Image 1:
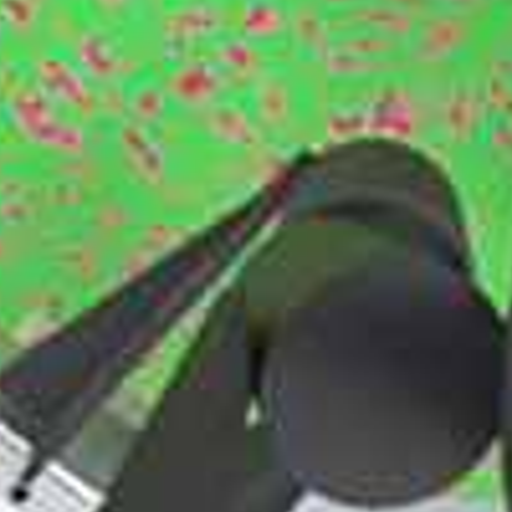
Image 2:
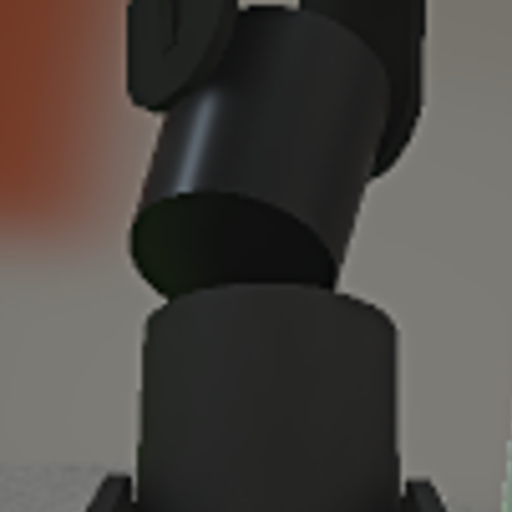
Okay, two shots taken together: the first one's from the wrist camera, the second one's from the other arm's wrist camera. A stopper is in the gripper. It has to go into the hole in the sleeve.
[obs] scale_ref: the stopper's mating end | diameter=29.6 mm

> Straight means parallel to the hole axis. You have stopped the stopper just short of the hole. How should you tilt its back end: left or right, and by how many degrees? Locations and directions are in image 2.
Left, 11°

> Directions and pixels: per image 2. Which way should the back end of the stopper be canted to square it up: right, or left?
It should be canted left.

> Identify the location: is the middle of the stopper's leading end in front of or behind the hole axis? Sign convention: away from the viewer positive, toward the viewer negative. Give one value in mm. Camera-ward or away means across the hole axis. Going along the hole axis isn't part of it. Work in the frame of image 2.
-4

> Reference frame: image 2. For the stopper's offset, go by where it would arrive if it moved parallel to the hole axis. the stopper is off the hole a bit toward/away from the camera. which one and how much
toward, 4 mm

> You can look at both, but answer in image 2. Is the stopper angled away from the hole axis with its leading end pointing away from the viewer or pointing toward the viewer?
toward

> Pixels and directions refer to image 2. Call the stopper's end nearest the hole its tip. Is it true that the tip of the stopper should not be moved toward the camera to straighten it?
Yes
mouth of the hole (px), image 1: [368, 297]
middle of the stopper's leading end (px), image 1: [322, 313]
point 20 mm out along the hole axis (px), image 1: [365, 343]
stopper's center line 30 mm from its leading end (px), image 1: [382, 376]
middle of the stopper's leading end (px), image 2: [231, 264]
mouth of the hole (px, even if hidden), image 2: [270, 336]
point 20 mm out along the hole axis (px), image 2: [272, 201]
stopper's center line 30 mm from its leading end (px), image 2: [278, 107]
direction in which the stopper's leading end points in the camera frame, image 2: [-0.18, 0.86, -0.48]
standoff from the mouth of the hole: 9 mm
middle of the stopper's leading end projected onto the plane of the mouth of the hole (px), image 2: [230, 324]
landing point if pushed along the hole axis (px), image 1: [325, 294]

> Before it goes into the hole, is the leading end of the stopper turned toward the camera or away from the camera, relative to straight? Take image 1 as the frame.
away

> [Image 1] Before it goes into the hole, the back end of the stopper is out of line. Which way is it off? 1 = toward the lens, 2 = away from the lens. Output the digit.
1
